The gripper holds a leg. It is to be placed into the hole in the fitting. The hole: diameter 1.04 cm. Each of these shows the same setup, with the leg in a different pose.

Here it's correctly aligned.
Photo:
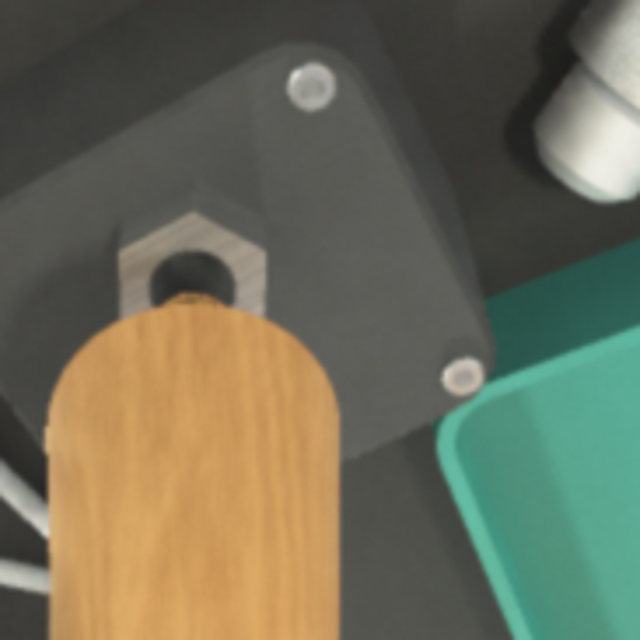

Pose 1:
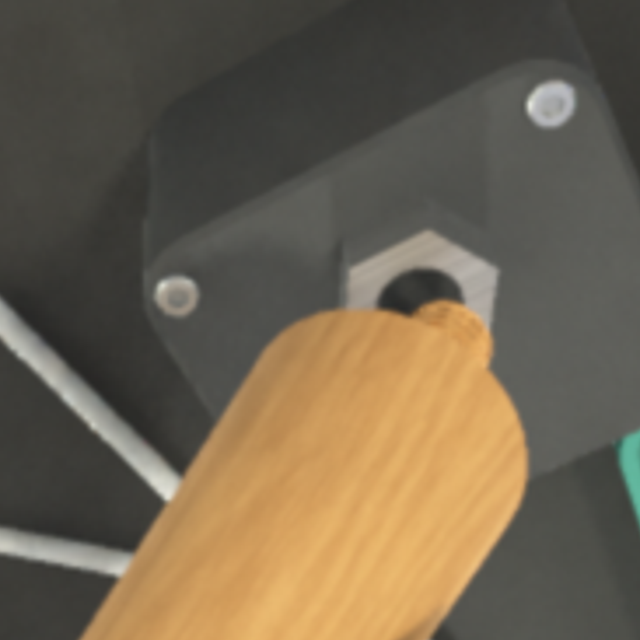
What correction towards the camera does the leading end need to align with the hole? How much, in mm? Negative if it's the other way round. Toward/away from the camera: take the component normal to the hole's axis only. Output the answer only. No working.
-2.8

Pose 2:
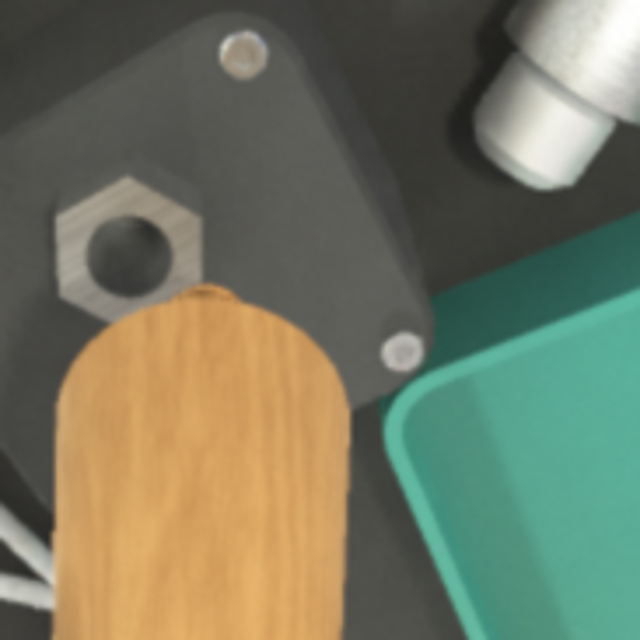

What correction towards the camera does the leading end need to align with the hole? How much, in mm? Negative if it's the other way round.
1.2

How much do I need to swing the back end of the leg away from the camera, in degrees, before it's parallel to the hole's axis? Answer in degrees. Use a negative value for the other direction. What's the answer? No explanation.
-5
